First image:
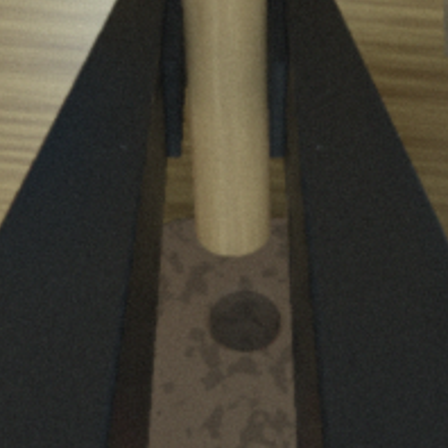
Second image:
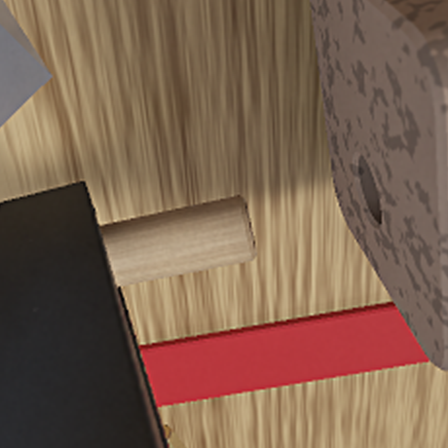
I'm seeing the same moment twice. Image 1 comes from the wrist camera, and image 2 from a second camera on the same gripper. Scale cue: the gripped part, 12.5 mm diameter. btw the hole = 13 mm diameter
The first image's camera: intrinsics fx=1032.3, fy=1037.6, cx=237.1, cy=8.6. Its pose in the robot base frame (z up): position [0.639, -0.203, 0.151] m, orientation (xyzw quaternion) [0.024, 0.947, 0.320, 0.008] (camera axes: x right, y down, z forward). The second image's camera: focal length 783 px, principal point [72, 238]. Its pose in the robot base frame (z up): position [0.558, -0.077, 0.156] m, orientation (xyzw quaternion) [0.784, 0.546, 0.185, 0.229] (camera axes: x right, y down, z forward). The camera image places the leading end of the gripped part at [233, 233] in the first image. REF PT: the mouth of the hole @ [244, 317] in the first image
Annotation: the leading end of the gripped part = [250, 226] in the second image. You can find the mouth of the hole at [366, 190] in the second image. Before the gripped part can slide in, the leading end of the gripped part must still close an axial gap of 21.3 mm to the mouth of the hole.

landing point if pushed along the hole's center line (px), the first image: [233, 312]
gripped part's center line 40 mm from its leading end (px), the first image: [225, 27]
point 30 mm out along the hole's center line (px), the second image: [203, 233]
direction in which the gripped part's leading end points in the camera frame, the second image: [0.95, -0.20, -0.25]
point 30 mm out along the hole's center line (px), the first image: [245, 202]
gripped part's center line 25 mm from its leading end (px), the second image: [121, 253]
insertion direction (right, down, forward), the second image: [0.96, -0.26, -0.13]

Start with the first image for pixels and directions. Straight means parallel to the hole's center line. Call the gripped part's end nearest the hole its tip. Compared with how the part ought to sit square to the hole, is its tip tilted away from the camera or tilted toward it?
Toward it

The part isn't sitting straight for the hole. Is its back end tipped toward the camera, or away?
Away

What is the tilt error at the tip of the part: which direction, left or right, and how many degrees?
Right, 2°

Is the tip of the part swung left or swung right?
It's swung right.
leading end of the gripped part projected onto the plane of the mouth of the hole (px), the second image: [365, 196]

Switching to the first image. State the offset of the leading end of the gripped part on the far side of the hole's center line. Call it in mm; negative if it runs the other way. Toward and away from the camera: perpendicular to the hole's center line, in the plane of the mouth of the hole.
1
